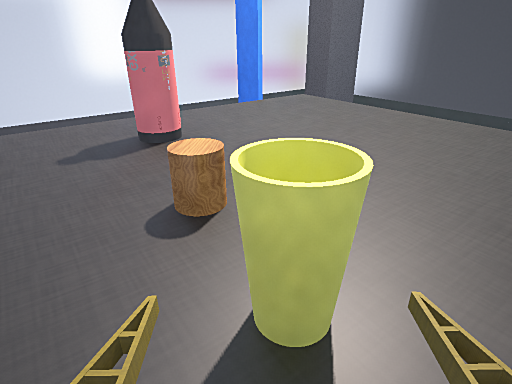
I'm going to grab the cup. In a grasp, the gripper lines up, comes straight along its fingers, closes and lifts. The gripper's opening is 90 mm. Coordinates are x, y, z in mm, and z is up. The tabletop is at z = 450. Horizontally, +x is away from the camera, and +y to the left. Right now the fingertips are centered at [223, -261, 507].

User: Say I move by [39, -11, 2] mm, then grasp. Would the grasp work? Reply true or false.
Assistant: true

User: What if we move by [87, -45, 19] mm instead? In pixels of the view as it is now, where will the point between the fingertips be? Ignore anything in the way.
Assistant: [351, 164]

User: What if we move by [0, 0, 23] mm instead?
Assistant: [285, 248]
